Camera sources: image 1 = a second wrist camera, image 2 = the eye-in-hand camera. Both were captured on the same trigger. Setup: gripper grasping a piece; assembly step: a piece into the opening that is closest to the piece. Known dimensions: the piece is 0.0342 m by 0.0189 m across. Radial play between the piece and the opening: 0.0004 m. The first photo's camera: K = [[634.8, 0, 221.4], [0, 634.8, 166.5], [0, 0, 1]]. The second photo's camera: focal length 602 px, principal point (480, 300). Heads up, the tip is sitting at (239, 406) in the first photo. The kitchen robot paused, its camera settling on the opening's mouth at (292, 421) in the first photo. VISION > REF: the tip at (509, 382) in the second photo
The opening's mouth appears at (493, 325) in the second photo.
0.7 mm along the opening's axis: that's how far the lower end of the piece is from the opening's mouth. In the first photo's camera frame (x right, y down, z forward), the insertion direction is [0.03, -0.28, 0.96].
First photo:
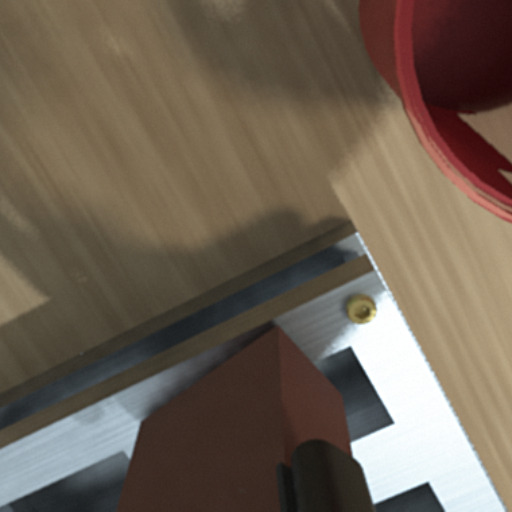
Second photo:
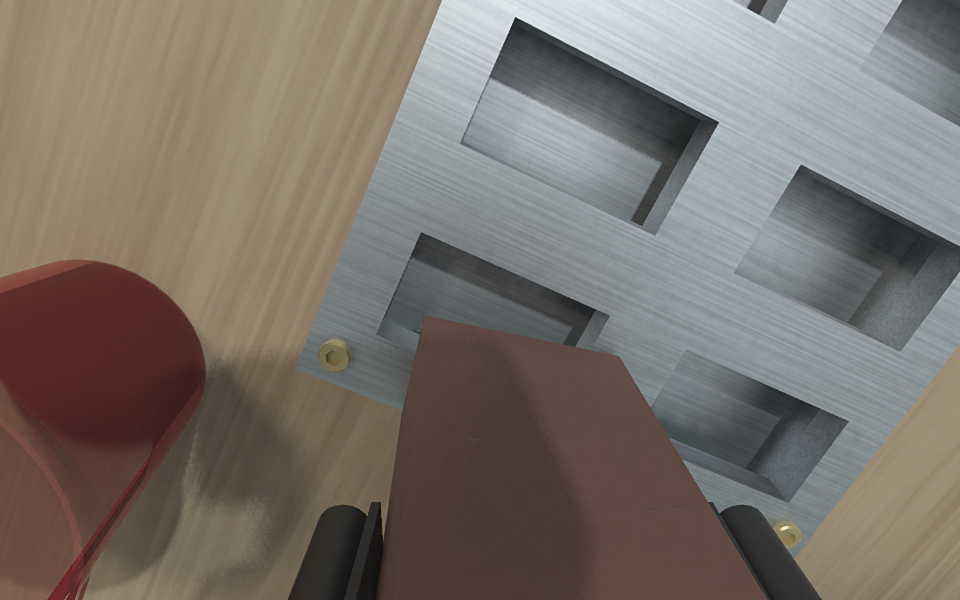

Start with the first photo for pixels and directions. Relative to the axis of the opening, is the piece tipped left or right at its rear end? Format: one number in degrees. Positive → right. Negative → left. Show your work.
Tip at (239, 406)
20 mm back along its center line: (235, 486)
If it were straight, that would be at (239, 485)
The difference has a component of 3.8 px left
At about 6.18 px/mm, that's 3.8 / 6.18 = 0.6 mm
Its rear end leans asin(0.6 / 20) = 2° that way, so its tip points right
Answer: -2
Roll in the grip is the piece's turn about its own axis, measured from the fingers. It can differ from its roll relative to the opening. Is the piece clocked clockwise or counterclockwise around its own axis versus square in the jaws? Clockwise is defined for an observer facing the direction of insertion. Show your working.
Across its tip, its midline runs from (175, 449) to (307, 360)
Square in the fingers, that would run from (190, 460) to (291, 347)
So it's rolled about 14° clockwise
Answer: Clockwise
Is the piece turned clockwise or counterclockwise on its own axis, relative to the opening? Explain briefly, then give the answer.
Across its tip, its midline runs from (175, 449) to (307, 360)
Matched to the opening, that would run from (166, 437) to (316, 372)
So it's rolled about 11° counterclockwise
Answer: Counterclockwise
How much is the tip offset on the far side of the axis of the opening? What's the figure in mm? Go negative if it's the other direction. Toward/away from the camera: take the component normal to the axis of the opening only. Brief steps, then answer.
The first photo: tip at (239, 406), opening at (292, 421)
The second photo: tip at (509, 382), opening at (493, 325)
Let g be the gap along the axis, d the offset away from the first photo's camera, and s the offset to the right in the first photo
s ≈ -10.0 mm
In the first photo it looks -3.6 mm out along the axis: 0.62 g + 0.78 d + 0.05 s = -3.6
In the second photo it looks 10.3 mm out along the axis: 0.37 g - 0.51 d - 0.78 s = 10.3
Solving: g = 0.6 mm, d = -4.5 mm
Answer: -4.5
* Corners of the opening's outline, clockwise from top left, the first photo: (189, 419), (351, 345), (396, 423), (237, 492)
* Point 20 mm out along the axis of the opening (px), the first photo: (301, 503)
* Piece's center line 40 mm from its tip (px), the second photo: (541, 551)
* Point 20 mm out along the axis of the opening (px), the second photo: (499, 377)
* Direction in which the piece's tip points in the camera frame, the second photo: [-0.05, -0.34, 0.94]
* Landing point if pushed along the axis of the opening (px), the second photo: (508, 381)
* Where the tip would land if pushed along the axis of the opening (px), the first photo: (239, 403)
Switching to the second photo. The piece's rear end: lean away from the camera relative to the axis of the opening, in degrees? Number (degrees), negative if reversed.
+1
